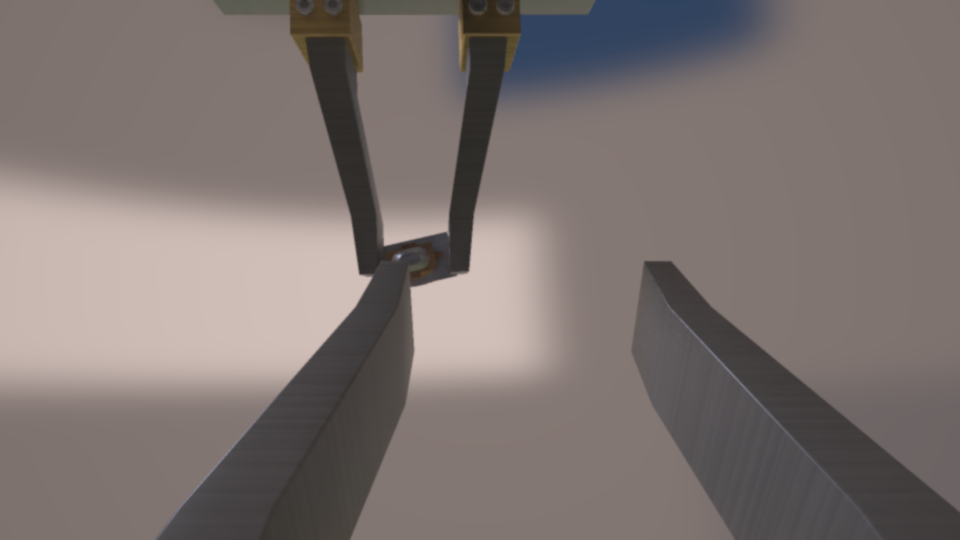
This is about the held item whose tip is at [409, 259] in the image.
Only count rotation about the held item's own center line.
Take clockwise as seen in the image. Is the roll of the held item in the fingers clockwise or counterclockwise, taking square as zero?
Counterclockwise
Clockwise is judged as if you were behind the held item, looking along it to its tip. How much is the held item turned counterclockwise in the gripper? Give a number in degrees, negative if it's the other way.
-12
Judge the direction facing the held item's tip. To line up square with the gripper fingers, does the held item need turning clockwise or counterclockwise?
Clockwise
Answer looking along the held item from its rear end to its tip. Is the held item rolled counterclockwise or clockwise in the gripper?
Clockwise
